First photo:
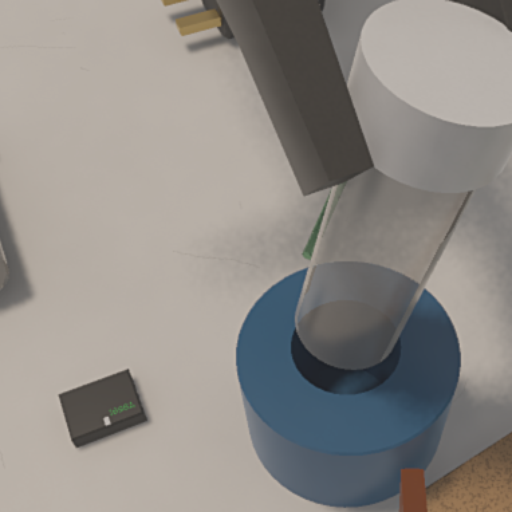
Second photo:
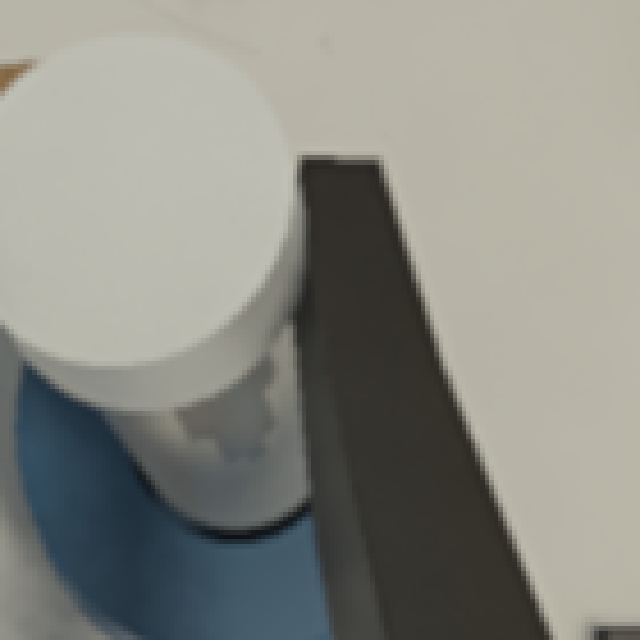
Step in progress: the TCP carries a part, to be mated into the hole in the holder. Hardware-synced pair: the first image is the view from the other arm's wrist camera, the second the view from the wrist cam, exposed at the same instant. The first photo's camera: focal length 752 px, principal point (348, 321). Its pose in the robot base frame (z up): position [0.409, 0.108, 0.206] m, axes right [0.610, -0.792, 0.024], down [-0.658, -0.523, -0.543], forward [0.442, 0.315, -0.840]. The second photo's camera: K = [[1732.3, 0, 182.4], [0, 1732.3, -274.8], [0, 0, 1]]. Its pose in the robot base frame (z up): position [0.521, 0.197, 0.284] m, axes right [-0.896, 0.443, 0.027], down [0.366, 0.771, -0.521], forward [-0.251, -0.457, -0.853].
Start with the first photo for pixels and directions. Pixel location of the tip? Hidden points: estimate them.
(345, 326)

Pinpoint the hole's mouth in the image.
(346, 345)

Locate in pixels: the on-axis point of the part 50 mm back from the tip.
(400, 191)

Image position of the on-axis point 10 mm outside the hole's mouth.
(346, 324)

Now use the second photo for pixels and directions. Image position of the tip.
(237, 420)

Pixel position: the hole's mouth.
(234, 426)

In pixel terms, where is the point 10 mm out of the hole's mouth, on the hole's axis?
(238, 413)

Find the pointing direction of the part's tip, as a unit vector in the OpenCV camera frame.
[0.15, 0.58, 0.80]

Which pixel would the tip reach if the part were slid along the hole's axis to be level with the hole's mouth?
(234, 431)

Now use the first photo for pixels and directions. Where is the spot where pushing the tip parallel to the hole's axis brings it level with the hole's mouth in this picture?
(345, 343)

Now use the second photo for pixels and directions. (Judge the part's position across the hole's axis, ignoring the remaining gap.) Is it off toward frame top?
No

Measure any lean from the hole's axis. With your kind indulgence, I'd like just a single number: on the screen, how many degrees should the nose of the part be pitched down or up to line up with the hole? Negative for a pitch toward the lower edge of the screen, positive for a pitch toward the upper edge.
+4°

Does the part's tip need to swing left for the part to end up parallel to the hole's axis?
Yes
